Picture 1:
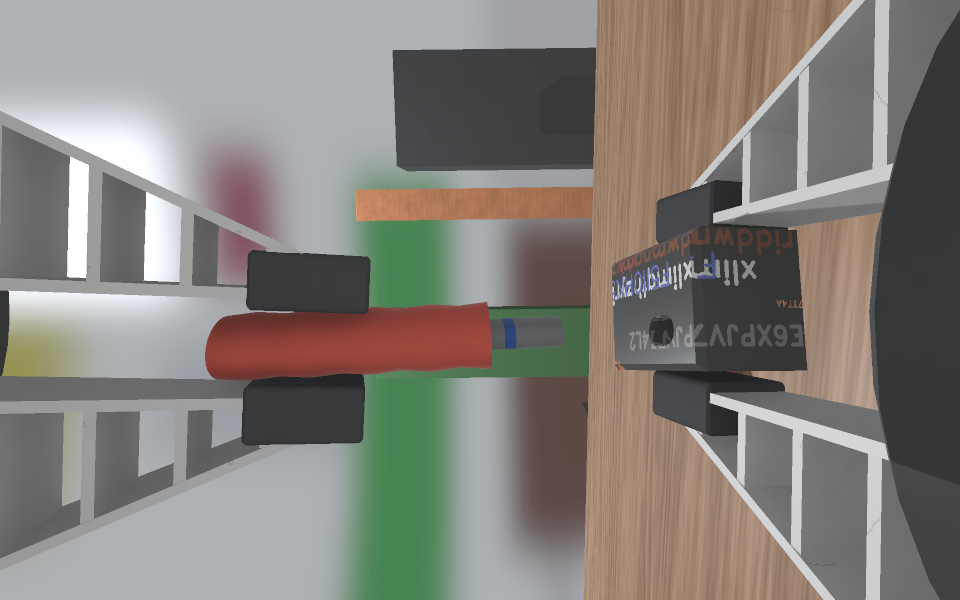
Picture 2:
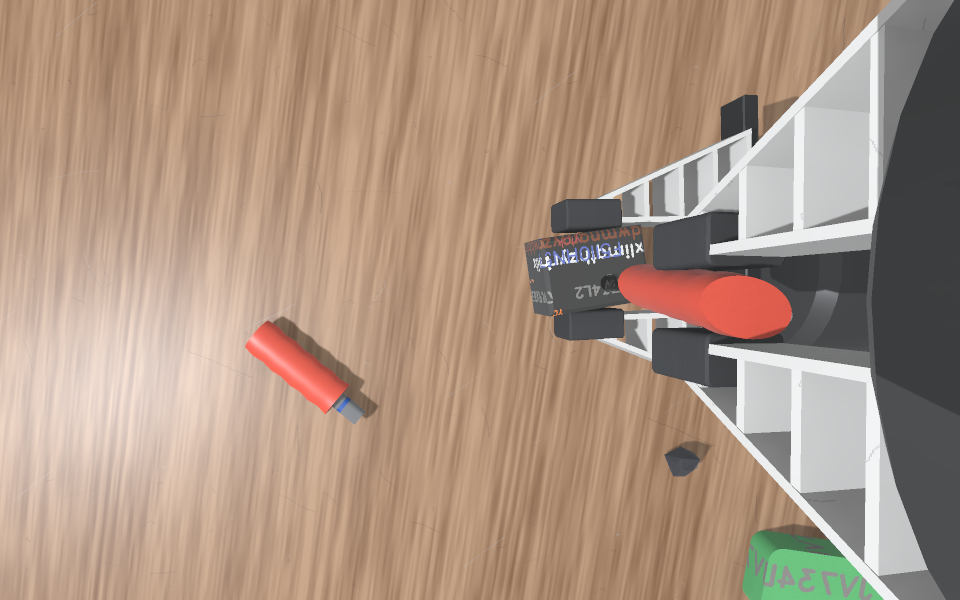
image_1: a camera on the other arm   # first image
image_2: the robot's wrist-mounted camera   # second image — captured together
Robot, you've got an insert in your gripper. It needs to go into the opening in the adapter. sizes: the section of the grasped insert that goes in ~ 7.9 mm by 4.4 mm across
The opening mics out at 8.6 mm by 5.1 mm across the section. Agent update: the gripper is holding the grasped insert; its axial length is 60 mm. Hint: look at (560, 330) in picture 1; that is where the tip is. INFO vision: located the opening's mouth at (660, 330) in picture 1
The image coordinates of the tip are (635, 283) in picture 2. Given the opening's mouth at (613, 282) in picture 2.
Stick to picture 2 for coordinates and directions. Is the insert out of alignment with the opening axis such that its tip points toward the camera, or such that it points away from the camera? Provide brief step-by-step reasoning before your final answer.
If it were straight, the insert would be seen about 25° from end-on
It's seen about 18° from end-on
Its rear end leans 25 - 18 = 7° toward the camera, so its tip points away from the camera
Final answer: Away
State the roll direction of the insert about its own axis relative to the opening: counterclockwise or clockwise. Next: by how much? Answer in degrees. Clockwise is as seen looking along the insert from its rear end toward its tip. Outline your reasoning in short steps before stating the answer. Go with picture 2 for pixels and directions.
Across its tip, its midline runs from (632, 291) to (637, 276)
Matched to the opening, that would run from (635, 291) to (634, 275)
So it's rolled about 23° clockwise
Final answer: Clockwise, 23°
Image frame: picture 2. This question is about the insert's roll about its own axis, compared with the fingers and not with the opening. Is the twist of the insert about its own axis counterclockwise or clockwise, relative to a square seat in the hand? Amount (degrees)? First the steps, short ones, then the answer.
Across its tip, its midline runs from (632, 291) to (637, 276)
Square in the fingers, that would run from (634, 291) to (635, 275)
So it's rolled about 14° clockwise
Final answer: Clockwise, 14°
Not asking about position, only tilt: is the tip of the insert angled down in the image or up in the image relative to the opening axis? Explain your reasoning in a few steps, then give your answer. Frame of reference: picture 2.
Tip at (635, 283)
50 mm back along its center line: (717, 301)
If it were straight, that would be at (753, 284)
The difference has a component of 17.5 px down in the image
At about 5.31 px/mm, that's 17.5 / 5.31 = 3.3 mm
Its rear end leans asin(3.3 / 50) = 4° that way, so its tip points up in the image
Final answer: Up
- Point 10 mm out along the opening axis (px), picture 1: (610, 330)
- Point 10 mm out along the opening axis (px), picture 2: (627, 282)
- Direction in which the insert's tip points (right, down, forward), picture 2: [-0.03, -0.10, 0.99]
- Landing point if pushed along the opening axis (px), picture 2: (608, 283)
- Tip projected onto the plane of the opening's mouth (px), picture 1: (655, 331)
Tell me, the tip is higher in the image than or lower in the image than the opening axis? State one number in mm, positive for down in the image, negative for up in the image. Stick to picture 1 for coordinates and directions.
0.2
